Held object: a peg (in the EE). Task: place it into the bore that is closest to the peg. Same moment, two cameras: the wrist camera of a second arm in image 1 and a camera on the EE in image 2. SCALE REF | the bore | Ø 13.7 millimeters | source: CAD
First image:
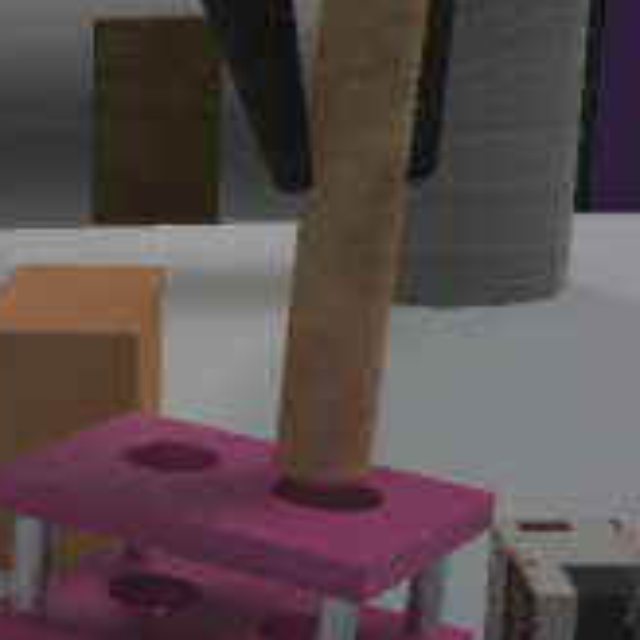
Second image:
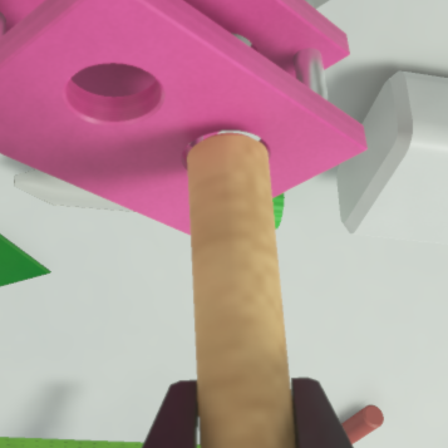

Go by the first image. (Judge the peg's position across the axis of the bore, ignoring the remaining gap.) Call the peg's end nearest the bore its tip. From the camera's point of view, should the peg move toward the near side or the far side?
Toward the near side.

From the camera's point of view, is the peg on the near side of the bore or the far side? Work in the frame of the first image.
The far side.

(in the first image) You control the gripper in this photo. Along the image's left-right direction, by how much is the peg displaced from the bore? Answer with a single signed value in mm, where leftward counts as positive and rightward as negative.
+1.4 mm
